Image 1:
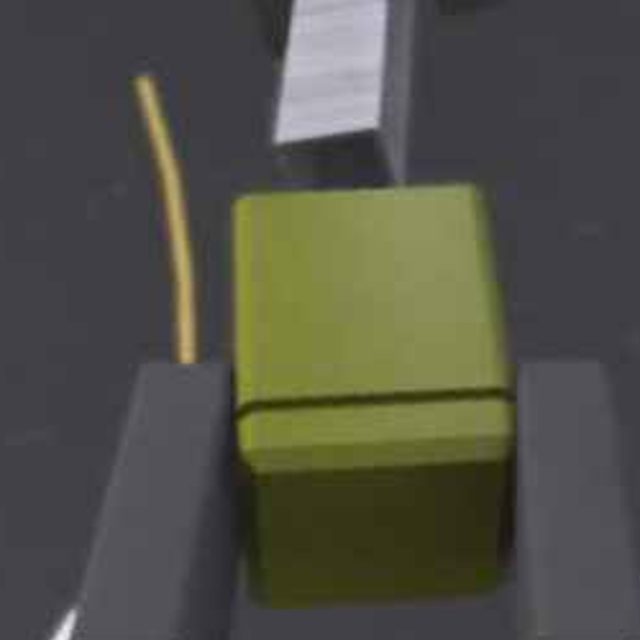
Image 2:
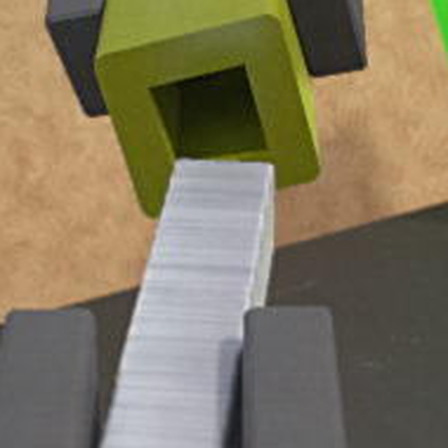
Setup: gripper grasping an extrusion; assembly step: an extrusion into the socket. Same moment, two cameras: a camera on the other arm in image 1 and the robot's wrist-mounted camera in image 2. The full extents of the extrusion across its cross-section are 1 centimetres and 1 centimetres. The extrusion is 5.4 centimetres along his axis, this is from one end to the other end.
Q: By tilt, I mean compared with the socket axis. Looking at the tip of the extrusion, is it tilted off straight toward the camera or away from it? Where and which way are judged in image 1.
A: Toward
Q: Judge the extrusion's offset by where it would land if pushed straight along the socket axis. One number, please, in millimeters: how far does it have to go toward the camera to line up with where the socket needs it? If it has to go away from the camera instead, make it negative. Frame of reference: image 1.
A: +3 mm
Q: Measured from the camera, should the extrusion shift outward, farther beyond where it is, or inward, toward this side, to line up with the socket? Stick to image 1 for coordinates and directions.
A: Inward
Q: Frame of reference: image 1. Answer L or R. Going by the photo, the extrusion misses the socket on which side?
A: L
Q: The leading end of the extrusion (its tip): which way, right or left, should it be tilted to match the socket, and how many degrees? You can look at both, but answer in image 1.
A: Right, 7°
